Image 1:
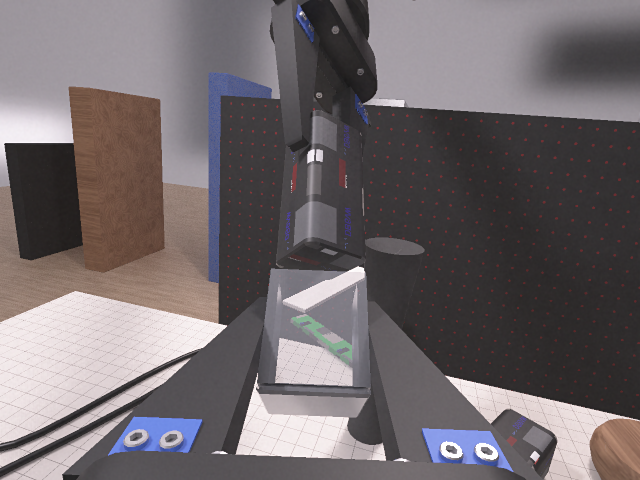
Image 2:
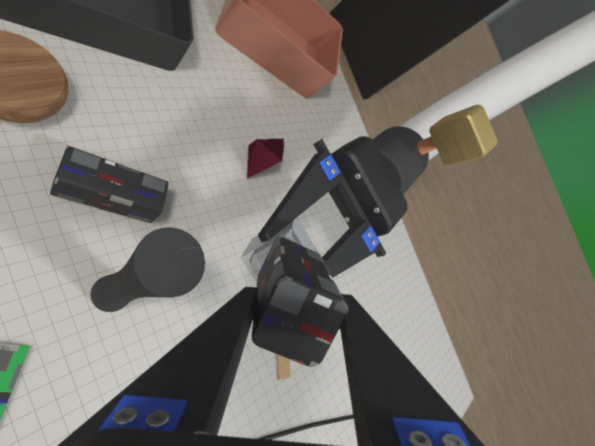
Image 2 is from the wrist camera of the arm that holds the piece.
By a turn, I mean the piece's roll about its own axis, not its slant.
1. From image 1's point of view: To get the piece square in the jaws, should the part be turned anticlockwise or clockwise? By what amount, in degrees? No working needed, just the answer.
Clockwise, 22°

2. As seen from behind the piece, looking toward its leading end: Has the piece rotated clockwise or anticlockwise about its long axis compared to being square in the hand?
Clockwise

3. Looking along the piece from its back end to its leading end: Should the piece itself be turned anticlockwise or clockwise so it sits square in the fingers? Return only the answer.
Anticlockwise
